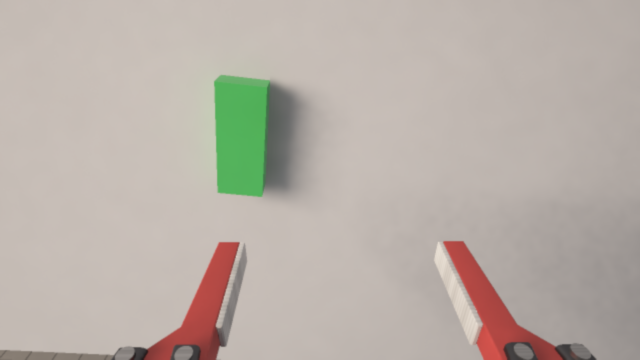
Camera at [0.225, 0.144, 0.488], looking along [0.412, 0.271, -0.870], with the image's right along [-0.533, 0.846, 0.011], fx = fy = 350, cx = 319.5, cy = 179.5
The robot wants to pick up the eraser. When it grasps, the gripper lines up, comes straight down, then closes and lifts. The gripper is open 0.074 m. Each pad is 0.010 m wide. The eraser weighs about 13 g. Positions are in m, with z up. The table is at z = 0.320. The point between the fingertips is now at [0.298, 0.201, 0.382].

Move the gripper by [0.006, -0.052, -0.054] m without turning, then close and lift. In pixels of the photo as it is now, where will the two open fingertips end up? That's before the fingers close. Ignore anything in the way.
[164, 142] and [315, 142]

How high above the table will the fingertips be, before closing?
0.009 m

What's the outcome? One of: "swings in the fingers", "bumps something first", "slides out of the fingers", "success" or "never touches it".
success

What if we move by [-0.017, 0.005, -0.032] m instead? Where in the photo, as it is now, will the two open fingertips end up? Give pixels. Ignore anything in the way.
[284, 184] and [447, 184]

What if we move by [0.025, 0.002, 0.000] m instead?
[222, 292] and [398, 291]

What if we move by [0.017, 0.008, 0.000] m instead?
[245, 286] and [423, 285]

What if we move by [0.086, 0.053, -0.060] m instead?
[275, 306] and [383, 306]

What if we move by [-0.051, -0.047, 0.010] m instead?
[168, 82] and [441, 82]

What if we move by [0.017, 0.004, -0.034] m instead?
[249, 231] and [398, 230]

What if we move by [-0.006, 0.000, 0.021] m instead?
[243, 281] and [466, 280]
